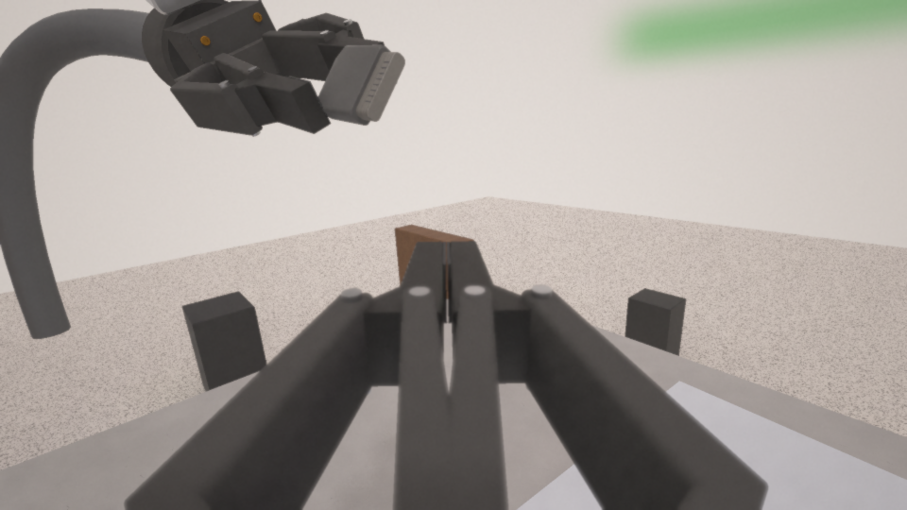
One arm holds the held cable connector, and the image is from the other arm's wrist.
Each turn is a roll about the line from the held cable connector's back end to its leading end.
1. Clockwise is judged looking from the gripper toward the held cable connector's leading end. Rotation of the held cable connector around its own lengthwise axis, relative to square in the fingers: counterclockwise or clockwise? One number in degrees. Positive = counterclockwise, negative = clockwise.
-31
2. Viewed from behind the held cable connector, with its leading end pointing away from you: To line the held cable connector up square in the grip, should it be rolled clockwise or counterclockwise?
counterclockwise
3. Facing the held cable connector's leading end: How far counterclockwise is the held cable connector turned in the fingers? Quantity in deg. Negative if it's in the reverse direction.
+31
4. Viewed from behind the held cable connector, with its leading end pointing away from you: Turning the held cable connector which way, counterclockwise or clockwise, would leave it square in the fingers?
counterclockwise
